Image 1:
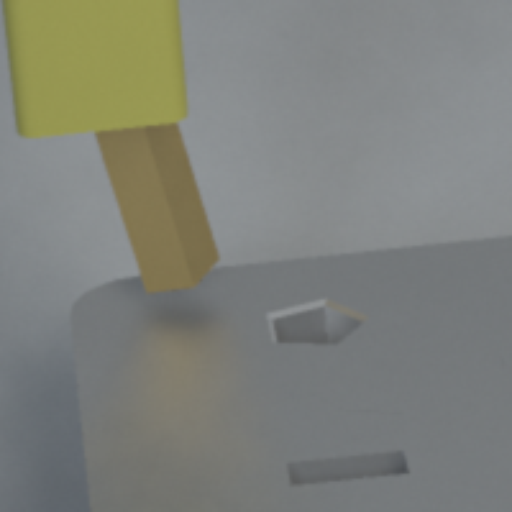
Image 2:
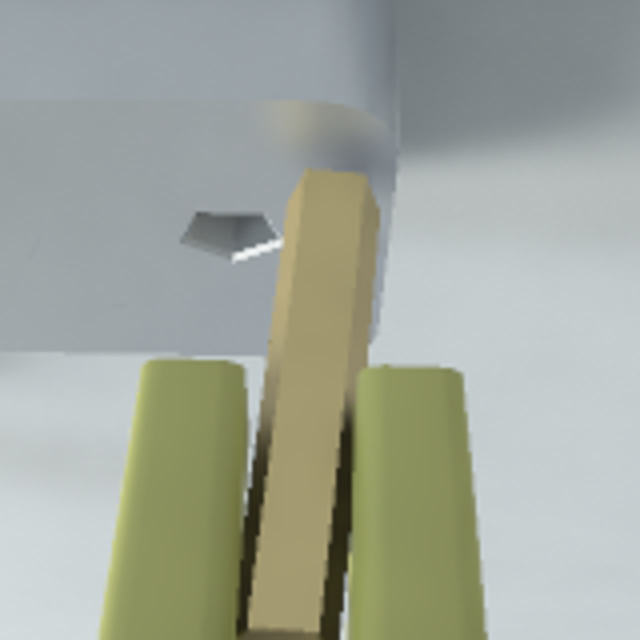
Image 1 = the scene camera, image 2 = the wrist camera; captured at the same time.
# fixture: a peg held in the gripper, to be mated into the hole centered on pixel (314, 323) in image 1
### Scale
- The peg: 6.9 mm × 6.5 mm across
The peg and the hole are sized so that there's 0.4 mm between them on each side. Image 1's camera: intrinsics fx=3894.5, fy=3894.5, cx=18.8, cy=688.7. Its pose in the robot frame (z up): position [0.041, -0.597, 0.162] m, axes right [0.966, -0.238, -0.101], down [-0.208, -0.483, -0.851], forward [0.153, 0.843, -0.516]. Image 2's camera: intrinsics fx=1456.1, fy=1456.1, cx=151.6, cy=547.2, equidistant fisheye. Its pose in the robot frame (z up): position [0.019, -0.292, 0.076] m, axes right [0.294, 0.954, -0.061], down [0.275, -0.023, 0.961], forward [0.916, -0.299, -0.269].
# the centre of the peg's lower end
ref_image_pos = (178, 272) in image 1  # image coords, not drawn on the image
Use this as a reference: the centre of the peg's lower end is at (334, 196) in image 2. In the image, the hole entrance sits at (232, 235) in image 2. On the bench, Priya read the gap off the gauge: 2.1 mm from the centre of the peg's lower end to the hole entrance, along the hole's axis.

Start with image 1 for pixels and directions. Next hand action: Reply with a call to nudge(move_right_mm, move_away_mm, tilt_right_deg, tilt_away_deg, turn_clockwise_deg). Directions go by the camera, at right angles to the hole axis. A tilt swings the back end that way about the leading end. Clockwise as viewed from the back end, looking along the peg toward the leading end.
nudge(10.8, -7.5, 11, 5, 0)
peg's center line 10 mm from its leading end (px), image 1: (146, 170)
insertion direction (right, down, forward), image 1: [0.10, 0.85, 0.52]
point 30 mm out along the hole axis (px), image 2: (214, 599)
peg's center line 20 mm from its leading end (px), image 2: (308, 426)
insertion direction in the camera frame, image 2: [0.06, -0.96, 0.27]
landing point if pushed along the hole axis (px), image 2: (334, 171)
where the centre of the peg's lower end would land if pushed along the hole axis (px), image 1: (180, 294)
